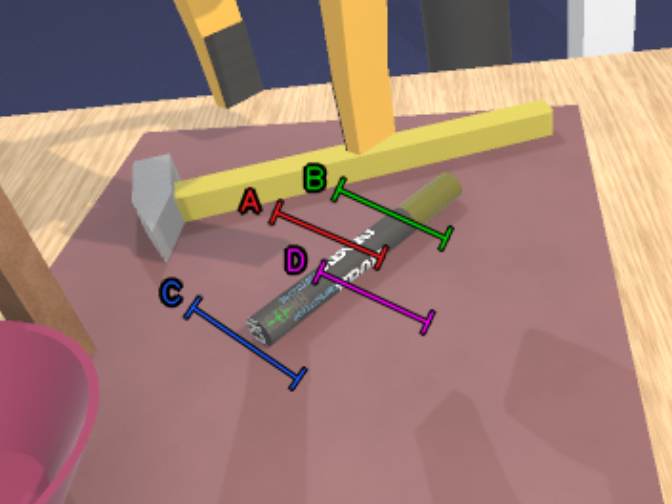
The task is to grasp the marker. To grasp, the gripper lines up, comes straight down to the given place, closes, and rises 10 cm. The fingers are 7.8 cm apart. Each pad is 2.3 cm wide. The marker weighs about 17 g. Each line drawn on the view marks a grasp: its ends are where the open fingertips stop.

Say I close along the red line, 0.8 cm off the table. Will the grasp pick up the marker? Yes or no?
Yes
